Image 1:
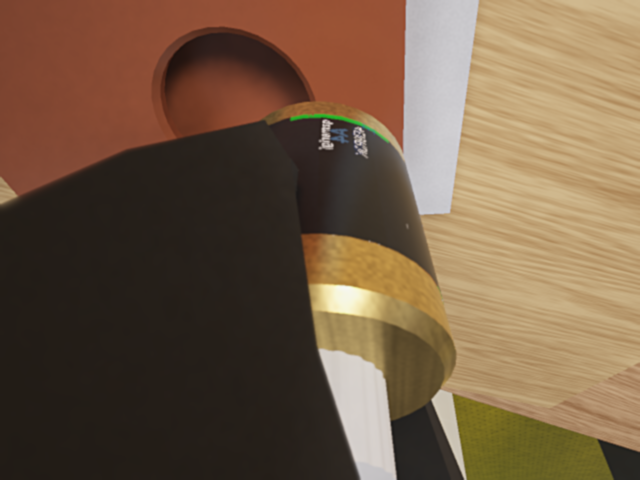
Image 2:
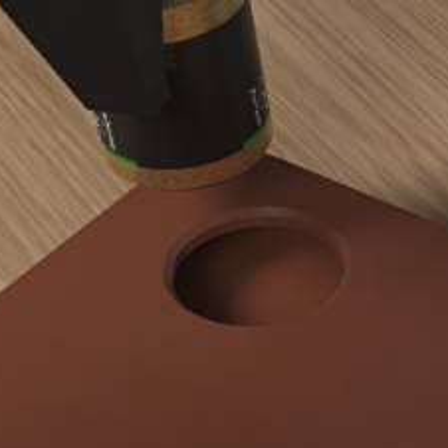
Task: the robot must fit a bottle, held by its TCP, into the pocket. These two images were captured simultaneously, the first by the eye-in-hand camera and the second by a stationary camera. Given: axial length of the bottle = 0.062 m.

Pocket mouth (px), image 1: (236, 118)
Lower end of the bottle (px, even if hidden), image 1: (319, 180)
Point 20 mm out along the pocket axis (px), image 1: (215, 159)
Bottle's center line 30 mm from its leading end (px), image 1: (316, 277)
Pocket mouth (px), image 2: (257, 264)
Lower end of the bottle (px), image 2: (190, 146)
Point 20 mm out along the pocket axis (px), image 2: (248, 197)
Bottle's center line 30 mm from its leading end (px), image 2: (166, 36)
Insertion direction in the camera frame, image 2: [0.00, 0.68, 0.74]
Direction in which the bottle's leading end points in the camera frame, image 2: [0.06, 0.70, 0.71]
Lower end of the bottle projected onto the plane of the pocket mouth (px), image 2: (201, 215)
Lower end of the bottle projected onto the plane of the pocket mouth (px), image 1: (325, 136)

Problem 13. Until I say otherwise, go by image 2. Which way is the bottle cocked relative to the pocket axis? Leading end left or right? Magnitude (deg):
Right, 3°

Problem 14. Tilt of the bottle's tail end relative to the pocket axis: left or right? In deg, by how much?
Left, 3°

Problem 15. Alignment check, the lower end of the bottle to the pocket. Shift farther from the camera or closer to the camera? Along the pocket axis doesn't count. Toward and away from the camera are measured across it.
Closer

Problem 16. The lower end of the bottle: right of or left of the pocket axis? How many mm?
Left, 11.7 mm

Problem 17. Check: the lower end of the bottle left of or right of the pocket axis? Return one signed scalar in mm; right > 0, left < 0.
-11.7

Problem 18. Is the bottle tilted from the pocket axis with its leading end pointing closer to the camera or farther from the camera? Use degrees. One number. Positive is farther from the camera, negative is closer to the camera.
-2

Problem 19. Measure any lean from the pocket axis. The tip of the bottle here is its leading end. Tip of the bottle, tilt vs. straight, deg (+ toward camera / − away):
2°

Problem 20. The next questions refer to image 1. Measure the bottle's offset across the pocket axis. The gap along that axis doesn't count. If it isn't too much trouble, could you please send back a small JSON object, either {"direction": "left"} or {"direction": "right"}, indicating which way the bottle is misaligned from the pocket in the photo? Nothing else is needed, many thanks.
{"direction": "right"}

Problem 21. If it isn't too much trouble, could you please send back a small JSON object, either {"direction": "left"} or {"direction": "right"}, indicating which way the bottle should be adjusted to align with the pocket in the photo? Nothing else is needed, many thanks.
{"direction": "left"}
